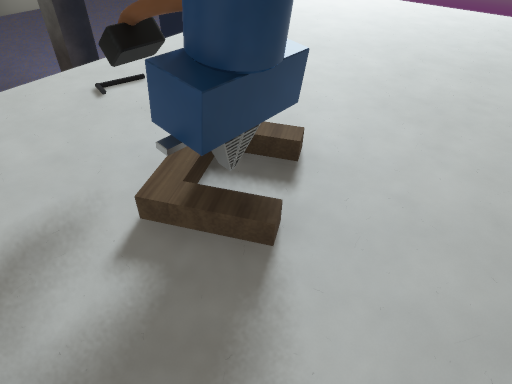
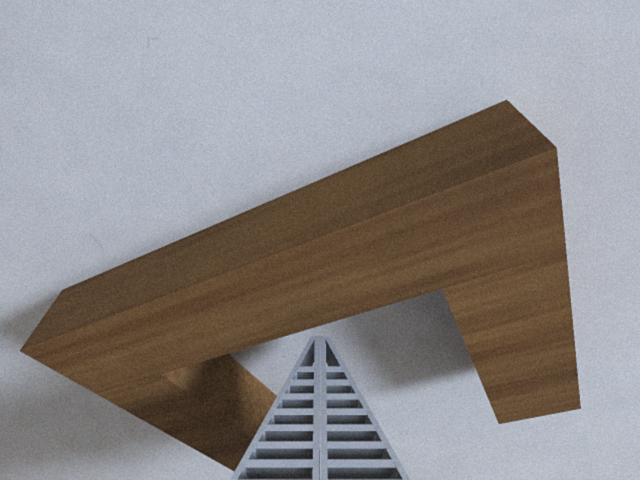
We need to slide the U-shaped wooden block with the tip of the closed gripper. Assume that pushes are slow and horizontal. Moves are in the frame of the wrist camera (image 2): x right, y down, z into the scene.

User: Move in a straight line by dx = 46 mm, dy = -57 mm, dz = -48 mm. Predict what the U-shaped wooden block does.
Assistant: It slides, and turns counterclockwise by about 10° (seen from above).
